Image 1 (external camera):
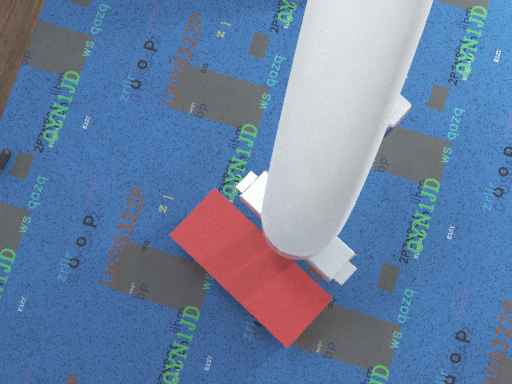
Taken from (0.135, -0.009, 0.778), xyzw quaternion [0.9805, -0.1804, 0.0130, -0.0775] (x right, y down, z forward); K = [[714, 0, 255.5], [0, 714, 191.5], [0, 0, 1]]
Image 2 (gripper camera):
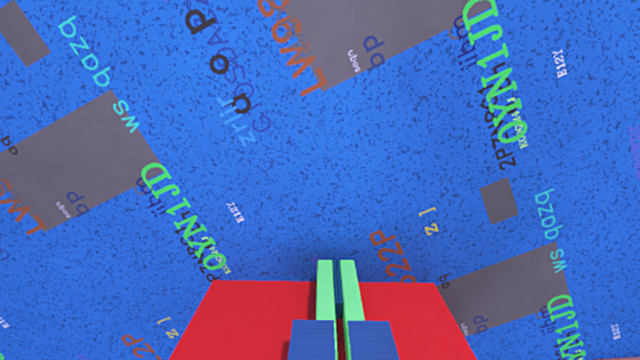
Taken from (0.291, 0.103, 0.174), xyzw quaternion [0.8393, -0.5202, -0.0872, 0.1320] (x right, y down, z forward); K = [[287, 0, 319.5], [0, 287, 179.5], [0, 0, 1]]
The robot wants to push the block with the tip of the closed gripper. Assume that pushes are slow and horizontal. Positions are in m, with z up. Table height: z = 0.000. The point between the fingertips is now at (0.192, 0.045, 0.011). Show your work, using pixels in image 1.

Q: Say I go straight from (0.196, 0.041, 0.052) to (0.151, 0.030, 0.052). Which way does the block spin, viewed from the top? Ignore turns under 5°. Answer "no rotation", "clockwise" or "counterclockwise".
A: Center of mass: (250, 268)
Path: (296, 237) to (259, 263)
Looking along the push, its line passes 0.001 m left of the center of mass.
That leaves almost no lever to turn it.
Answer: no rotation
